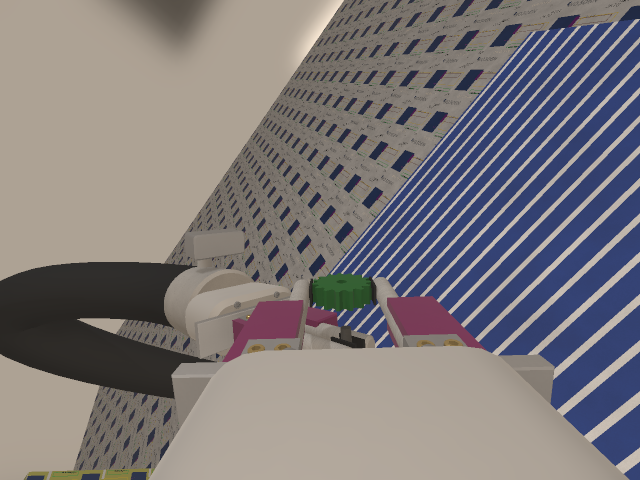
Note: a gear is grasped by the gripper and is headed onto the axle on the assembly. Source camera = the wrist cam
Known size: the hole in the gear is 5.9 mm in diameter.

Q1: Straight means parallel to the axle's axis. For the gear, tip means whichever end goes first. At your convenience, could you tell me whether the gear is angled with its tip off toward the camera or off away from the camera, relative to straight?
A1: Away
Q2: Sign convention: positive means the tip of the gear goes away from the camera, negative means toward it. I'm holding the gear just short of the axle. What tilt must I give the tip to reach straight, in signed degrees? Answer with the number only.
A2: -8
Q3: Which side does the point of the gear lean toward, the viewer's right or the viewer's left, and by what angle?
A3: The viewer's left, 2°
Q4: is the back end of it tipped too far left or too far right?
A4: right
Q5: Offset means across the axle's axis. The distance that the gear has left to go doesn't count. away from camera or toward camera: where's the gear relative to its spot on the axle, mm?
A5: away from camera, 9.4 mm
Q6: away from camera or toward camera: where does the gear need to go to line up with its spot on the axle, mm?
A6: toward camera, 9.4 mm
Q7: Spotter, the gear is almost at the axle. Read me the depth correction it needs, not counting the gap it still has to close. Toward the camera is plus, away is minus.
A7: +9.4 mm
